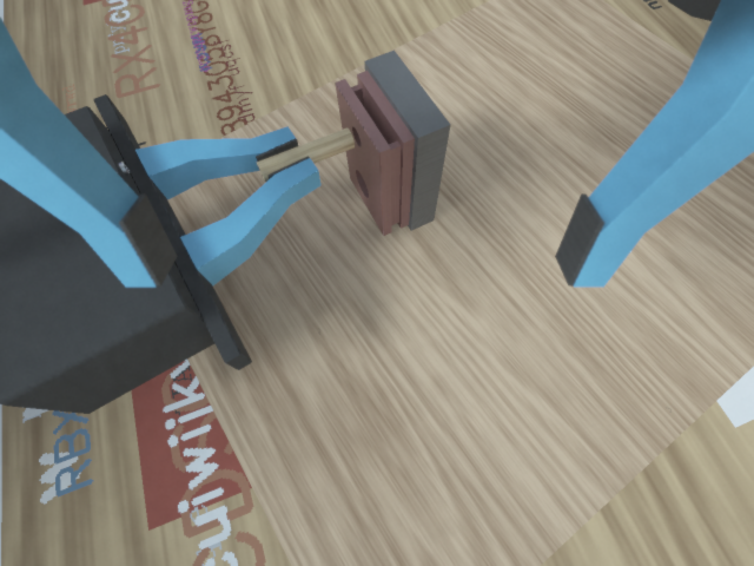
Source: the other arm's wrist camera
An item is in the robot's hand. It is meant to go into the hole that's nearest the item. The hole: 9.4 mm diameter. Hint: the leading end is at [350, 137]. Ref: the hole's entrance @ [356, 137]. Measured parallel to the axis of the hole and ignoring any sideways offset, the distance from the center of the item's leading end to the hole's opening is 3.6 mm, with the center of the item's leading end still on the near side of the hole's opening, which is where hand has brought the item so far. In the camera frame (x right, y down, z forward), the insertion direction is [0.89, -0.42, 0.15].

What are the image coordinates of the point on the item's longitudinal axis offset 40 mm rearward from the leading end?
[265, 170]
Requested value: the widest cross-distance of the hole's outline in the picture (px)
22 px
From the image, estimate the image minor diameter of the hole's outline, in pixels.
5 px
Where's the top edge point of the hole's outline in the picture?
[352, 126]
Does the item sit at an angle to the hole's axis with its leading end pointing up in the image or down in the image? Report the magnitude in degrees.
down, 1°
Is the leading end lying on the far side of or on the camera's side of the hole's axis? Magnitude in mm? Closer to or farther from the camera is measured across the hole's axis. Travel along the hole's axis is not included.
Hard to tell from this view: somewhere between 7 mm to the camera's side and 4 mm to the far side. I'd look again from closer, or from another side.
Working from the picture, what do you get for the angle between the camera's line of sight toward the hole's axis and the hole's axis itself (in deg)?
76°
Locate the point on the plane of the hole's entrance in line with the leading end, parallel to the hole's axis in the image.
[357, 135]
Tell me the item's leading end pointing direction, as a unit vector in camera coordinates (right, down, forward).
[0.89, -0.42, 0.19]
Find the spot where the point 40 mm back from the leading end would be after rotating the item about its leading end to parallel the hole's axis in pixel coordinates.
[265, 171]
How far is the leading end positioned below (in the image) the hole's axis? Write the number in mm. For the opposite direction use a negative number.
-1
